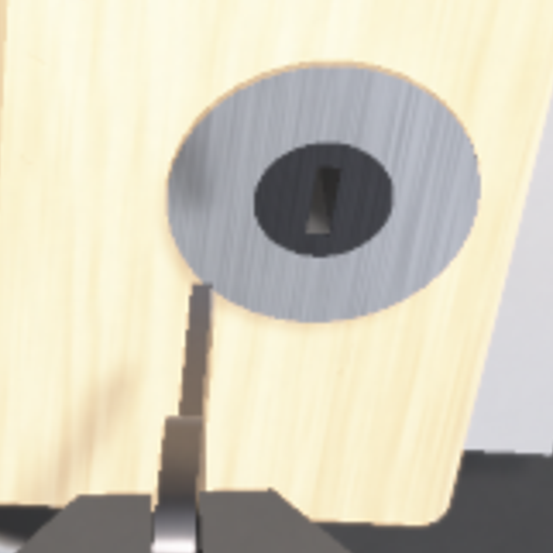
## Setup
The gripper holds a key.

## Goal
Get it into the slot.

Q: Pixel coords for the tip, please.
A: [203, 301]
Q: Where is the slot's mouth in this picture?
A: [323, 200]
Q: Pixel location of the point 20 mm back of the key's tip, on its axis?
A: [193, 424]
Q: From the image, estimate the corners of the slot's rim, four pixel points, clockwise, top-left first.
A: [317, 166], [341, 167], [329, 234], [306, 232]
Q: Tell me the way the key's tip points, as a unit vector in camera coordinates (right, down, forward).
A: [0.05, -0.51, 0.86]
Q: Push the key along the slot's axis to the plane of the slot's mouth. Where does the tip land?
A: [200, 248]
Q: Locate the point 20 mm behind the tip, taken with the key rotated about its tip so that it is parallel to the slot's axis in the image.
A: [210, 445]
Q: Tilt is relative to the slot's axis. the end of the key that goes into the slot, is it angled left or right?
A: right
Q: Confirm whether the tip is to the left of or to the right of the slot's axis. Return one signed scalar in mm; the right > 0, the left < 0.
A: -12.3
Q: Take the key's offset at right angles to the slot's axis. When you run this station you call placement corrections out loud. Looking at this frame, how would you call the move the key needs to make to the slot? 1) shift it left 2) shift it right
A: 2
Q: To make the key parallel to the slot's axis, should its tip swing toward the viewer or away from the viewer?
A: toward
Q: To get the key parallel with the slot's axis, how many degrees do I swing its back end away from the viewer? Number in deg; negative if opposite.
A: 6.9
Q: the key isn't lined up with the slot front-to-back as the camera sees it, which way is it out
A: back, away from the camera
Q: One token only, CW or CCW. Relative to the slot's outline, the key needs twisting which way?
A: CW
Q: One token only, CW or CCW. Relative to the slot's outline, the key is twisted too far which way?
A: CCW
